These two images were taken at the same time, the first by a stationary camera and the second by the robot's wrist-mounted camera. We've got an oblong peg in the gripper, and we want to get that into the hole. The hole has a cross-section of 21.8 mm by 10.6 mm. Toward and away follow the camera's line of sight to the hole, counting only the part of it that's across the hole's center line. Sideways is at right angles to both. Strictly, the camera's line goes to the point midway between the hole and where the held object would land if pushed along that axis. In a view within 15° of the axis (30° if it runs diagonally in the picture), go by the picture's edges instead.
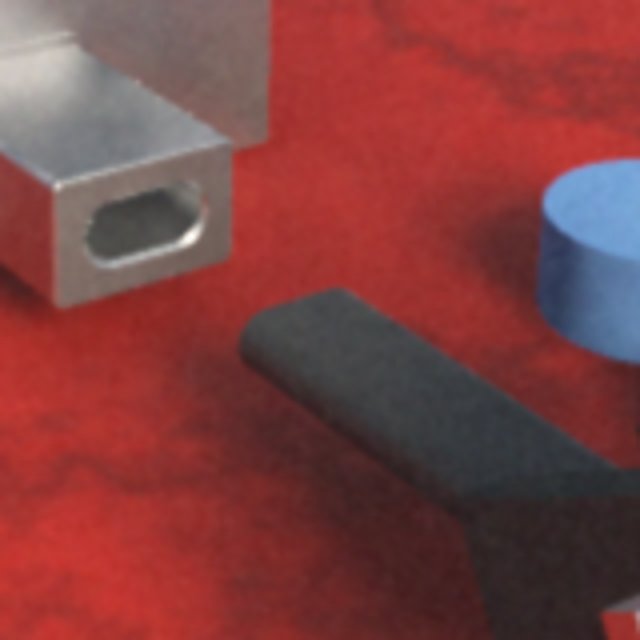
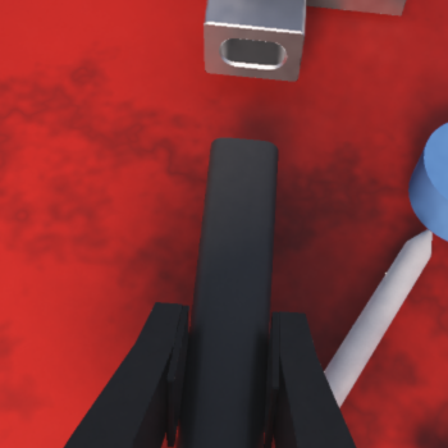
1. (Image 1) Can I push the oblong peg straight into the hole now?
Yes. It's lined up and straight, so slide it straight in.
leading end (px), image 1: [297, 328]
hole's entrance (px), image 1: [146, 224]
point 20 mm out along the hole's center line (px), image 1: [216, 272]
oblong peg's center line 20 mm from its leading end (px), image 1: [382, 386]
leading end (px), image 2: [244, 149]
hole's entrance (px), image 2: [253, 54]
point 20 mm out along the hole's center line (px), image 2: [249, 98]
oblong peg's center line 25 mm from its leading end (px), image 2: [238, 217]
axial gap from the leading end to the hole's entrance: 41.1 mm
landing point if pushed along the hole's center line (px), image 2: [252, 53]
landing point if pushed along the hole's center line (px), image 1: [146, 222]

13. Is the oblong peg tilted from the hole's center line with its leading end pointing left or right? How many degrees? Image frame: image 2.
0°
